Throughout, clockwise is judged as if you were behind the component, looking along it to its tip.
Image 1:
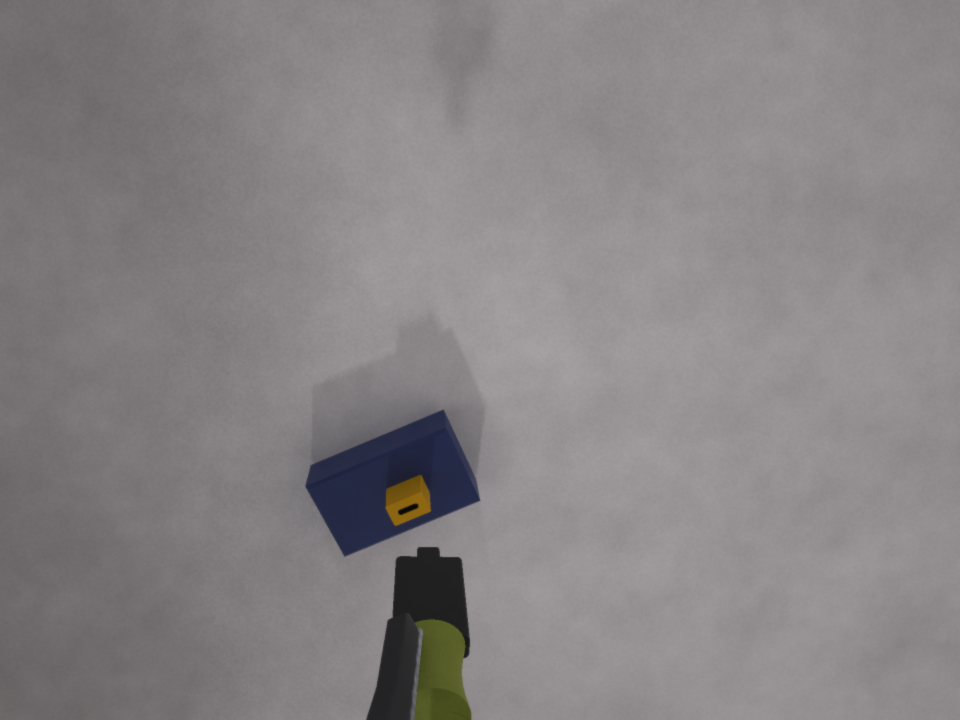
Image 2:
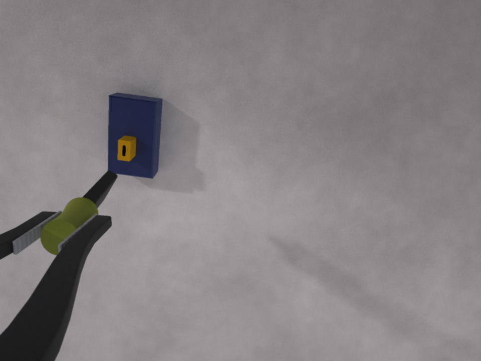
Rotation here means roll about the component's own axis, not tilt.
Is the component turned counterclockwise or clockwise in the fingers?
clockwise
